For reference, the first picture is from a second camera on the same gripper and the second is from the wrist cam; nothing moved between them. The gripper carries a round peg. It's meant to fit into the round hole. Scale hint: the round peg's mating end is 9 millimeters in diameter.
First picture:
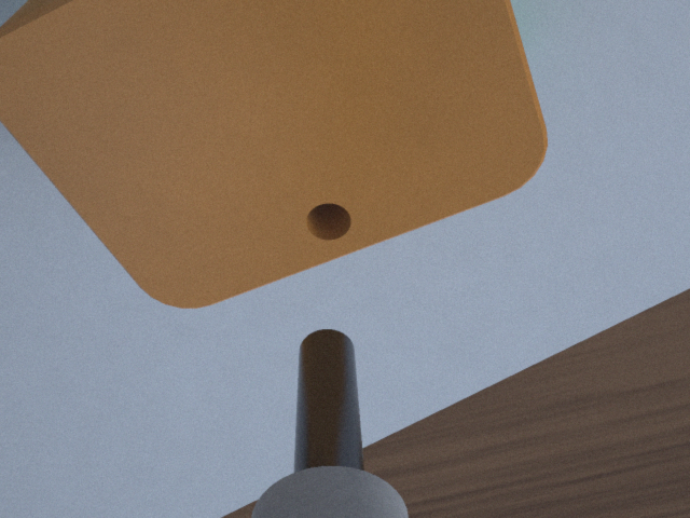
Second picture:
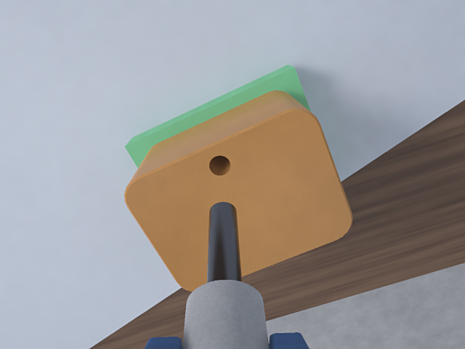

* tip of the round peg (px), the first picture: [326, 352]
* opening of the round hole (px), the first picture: [328, 222]
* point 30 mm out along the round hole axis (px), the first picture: [331, 321]
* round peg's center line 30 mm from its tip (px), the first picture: [329, 495]
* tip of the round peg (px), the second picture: [223, 212]
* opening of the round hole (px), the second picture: [219, 165]
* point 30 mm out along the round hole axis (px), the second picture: [219, 196]
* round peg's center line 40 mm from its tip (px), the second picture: [225, 327]
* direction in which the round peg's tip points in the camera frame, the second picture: [-0.04, -0.55, 0.84]
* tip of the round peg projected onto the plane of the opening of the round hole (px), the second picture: [222, 169]
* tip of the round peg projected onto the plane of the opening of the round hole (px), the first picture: [324, 215]
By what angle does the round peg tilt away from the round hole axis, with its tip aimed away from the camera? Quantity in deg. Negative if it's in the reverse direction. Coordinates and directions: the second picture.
-10.6
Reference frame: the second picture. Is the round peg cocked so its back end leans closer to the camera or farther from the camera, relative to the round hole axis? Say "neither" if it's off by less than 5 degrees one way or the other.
farther
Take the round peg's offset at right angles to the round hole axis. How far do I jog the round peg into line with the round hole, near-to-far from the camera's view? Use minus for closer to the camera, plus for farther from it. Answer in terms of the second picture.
-2 mm
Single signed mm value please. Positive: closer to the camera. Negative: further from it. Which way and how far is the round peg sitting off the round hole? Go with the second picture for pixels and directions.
-2
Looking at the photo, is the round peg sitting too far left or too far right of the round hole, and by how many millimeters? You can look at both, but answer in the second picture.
Too far right, 1 mm
